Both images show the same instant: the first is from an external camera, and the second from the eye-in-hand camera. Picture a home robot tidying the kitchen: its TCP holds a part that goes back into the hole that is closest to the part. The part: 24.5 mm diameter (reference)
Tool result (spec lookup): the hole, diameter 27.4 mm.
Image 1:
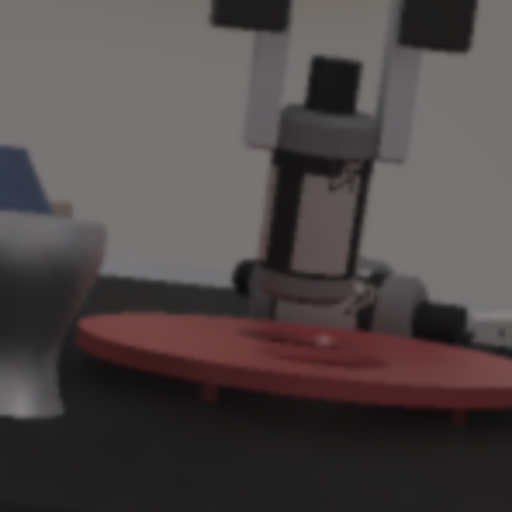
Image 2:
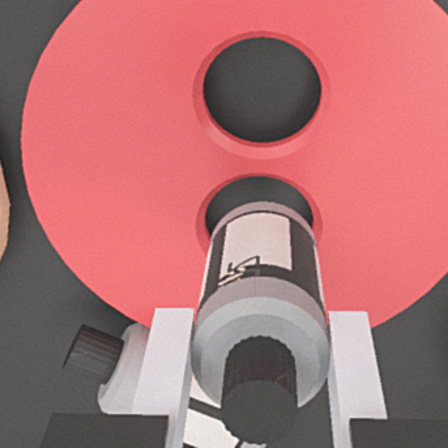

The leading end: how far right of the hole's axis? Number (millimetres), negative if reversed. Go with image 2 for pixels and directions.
1.1

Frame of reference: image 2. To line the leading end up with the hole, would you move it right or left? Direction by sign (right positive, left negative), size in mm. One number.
-1.1

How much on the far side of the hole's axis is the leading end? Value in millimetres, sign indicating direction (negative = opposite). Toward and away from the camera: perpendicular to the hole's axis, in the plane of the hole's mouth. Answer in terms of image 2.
-2.2

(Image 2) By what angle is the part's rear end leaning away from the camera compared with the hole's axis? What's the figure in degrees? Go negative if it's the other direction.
-8
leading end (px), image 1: (302, 294)
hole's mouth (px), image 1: (300, 339)
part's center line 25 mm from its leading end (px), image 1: (317, 194)
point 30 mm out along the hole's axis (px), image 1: (315, 217)
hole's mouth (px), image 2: (258, 228)
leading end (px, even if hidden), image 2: (263, 247)
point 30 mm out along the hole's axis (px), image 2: (256, 308)
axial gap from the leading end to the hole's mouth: 11.1 mm
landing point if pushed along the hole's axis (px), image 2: (263, 220)
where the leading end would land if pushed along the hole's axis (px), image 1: (297, 339)
